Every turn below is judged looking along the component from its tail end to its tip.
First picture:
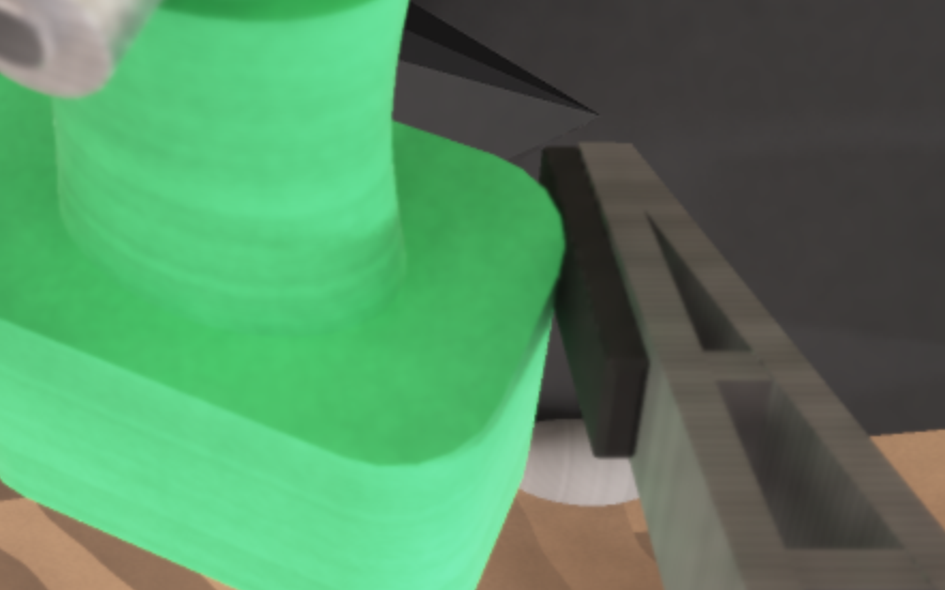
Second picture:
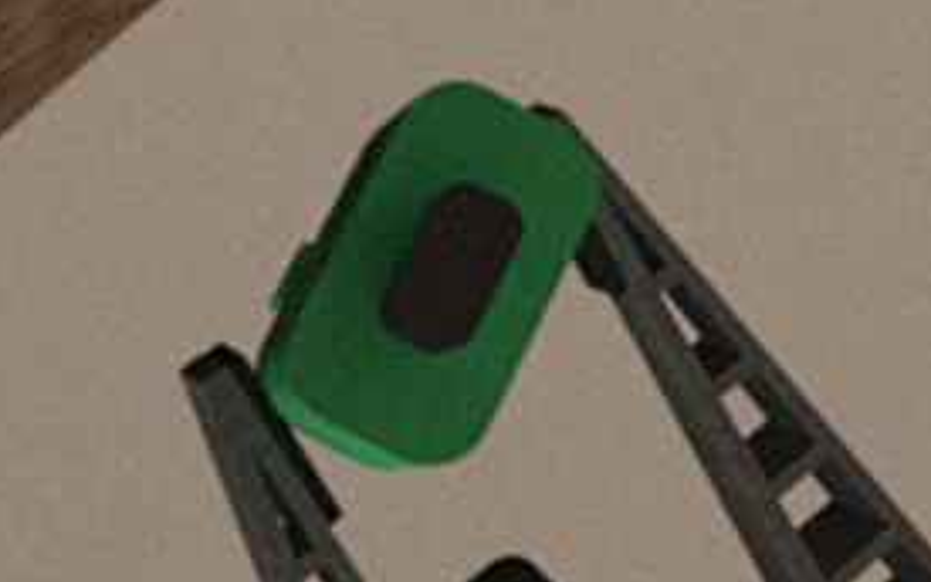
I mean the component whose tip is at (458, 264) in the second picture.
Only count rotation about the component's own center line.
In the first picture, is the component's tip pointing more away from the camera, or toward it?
Away

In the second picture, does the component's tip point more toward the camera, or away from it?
Toward

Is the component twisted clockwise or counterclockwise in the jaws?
Clockwise

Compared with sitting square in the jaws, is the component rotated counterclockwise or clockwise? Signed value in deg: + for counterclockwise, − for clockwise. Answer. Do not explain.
-26
